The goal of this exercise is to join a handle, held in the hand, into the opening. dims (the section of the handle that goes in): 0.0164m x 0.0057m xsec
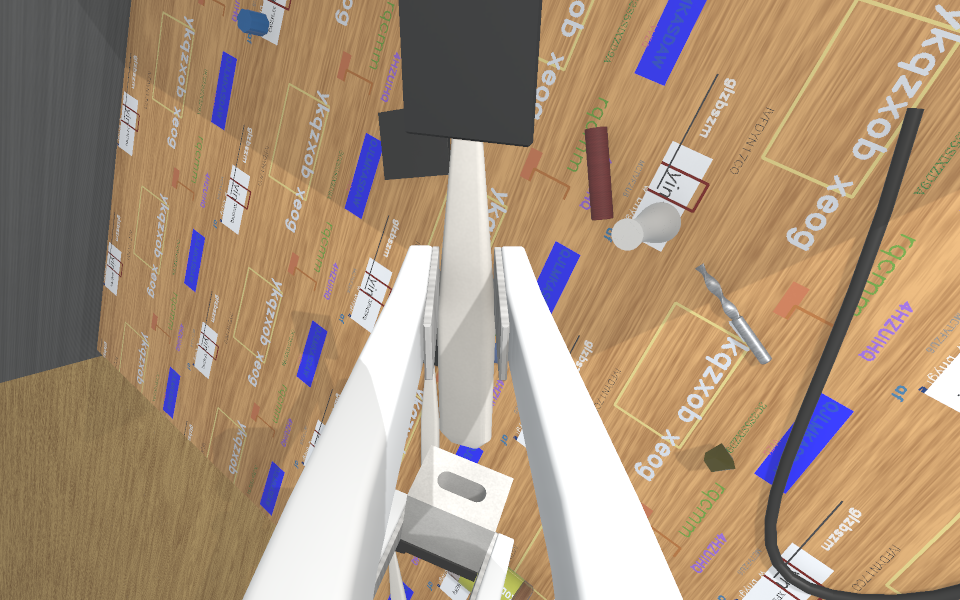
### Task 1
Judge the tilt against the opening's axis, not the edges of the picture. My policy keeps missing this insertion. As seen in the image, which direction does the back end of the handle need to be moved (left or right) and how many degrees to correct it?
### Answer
Right, 11 degrees

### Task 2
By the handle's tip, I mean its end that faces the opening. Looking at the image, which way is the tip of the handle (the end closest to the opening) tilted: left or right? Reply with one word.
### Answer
right

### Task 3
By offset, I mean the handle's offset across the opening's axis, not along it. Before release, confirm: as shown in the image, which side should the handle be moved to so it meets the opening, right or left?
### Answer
Right

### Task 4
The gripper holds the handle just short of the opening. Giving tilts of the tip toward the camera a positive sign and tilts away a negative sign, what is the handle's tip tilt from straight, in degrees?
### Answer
+13°

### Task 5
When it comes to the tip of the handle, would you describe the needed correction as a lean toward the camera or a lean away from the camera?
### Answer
Away

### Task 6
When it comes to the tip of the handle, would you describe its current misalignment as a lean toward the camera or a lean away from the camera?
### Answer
Toward

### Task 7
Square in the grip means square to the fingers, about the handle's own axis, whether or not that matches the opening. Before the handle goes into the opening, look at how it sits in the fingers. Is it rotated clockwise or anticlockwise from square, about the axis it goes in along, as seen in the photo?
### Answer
It's rotated clockwise from square.
